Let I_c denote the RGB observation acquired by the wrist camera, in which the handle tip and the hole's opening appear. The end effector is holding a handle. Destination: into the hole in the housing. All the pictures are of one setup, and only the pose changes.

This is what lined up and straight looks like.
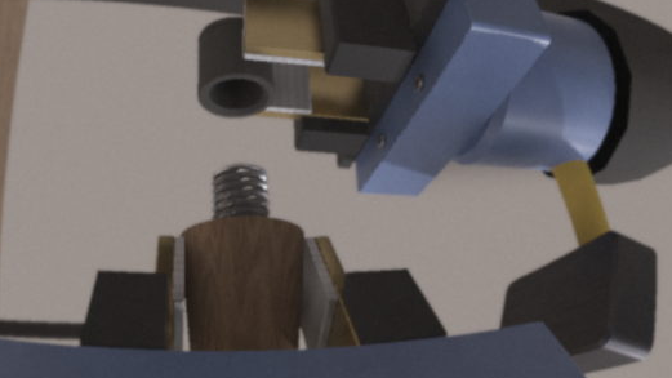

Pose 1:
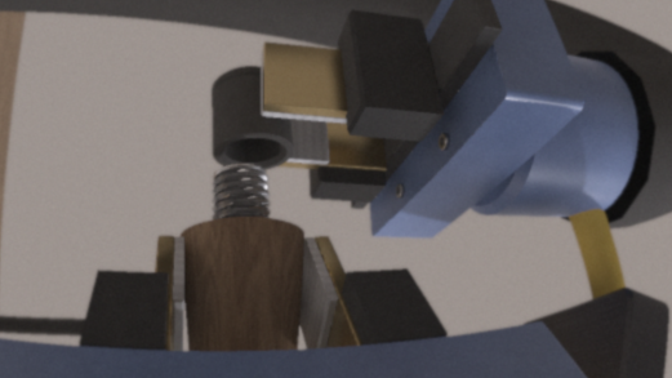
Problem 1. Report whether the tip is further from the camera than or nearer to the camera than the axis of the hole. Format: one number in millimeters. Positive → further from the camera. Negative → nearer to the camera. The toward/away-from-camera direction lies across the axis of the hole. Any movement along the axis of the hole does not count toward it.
-3.2
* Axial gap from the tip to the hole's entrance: 7.9 mm

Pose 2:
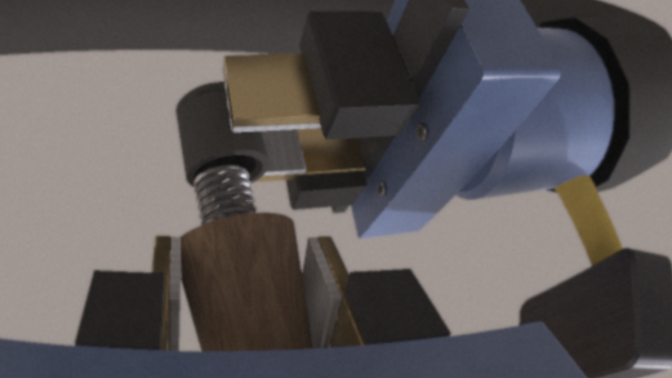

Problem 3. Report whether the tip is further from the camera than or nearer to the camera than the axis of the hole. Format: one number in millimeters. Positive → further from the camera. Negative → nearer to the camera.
+0.8
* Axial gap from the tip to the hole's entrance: 0.6 mm

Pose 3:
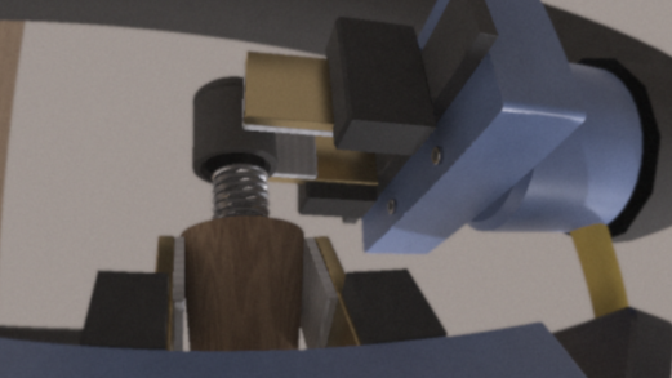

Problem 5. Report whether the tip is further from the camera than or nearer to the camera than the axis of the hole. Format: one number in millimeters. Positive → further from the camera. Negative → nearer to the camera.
+1.9
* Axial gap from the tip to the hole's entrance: 0.9 mm

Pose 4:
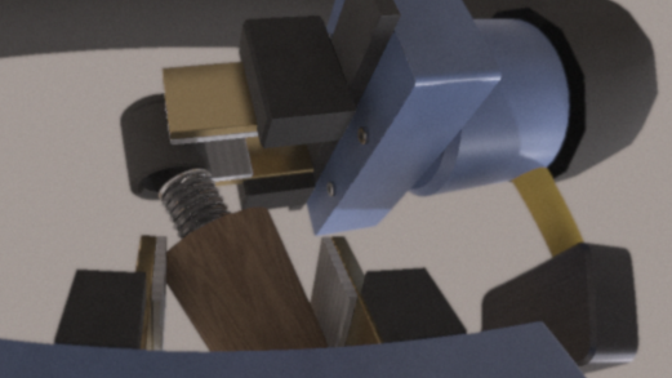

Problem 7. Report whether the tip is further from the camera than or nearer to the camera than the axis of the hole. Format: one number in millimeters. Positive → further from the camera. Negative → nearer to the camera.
-3.9
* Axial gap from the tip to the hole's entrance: 2.8 mm

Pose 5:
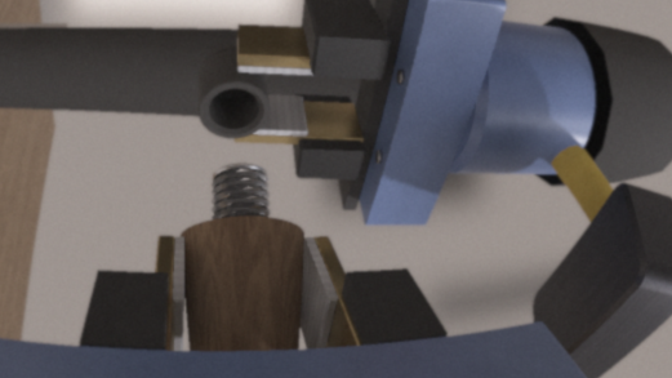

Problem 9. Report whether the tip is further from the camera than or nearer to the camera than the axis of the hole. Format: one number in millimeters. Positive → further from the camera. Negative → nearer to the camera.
-2.3
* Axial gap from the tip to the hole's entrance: 31.9 mm

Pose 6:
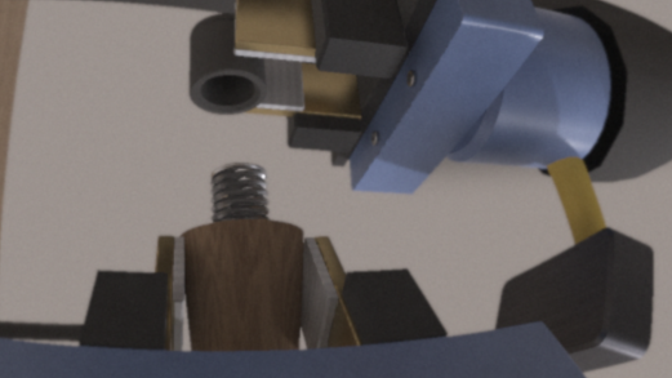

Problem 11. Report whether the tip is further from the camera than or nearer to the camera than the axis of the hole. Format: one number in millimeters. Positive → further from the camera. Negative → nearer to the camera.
-0.4
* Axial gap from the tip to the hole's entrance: 26.9 mm

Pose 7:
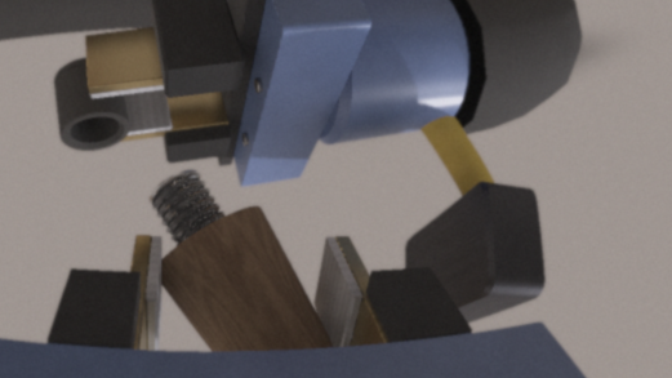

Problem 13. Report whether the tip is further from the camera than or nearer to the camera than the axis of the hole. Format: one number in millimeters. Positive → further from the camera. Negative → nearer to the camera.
-17.8
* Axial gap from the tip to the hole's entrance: 32.0 mm
